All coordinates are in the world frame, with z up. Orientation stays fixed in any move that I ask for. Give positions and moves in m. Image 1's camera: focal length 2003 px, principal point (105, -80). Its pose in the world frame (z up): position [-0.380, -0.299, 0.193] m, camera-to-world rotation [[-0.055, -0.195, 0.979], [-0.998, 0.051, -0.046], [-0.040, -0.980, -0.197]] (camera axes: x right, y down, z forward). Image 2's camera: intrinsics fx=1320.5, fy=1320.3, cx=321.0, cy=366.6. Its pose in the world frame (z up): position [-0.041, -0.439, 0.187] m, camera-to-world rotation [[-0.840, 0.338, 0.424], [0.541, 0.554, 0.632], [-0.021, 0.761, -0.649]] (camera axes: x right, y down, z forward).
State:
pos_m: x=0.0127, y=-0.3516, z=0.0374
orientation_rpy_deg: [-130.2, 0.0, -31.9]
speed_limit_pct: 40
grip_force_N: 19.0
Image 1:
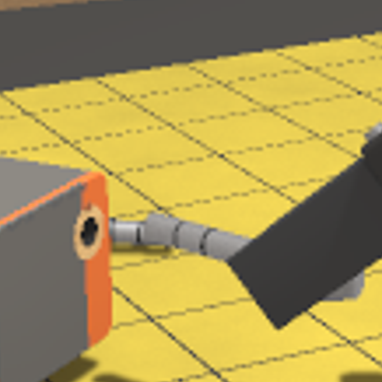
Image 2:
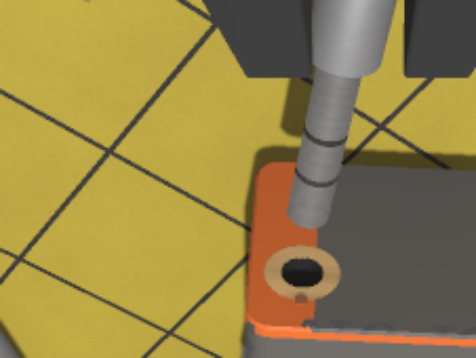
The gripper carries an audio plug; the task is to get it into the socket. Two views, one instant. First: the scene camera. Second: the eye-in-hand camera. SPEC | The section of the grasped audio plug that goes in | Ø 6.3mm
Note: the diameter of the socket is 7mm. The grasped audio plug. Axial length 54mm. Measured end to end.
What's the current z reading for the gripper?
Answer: 0.0374 m
